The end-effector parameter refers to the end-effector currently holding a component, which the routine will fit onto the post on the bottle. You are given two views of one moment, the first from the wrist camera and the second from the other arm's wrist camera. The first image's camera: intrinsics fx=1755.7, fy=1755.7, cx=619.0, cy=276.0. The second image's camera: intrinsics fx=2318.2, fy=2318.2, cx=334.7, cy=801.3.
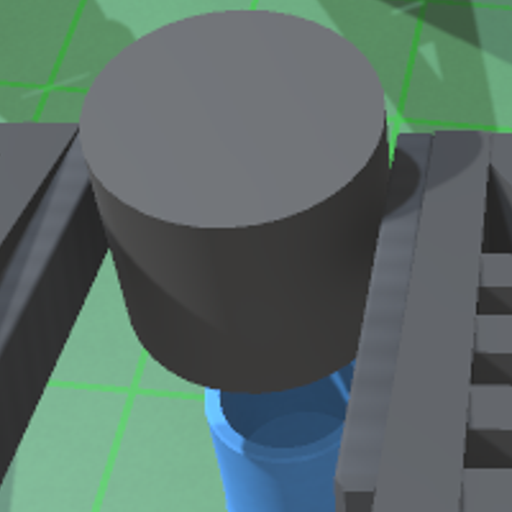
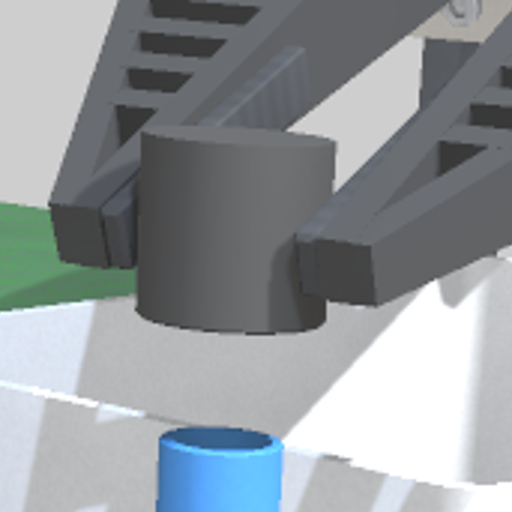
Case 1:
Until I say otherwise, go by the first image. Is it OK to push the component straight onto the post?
Yes. It's lined up and straight, so guide it straight on.
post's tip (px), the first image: (289, 390)
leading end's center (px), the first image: (264, 286)
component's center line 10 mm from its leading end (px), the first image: (245, 180)
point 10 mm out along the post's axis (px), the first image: (273, 300)
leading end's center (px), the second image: (230, 318)
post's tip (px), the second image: (221, 439)
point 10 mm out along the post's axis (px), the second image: (226, 328)
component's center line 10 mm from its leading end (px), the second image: (236, 203)
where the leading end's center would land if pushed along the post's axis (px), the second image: (224, 440)
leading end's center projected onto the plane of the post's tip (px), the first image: (282, 387)
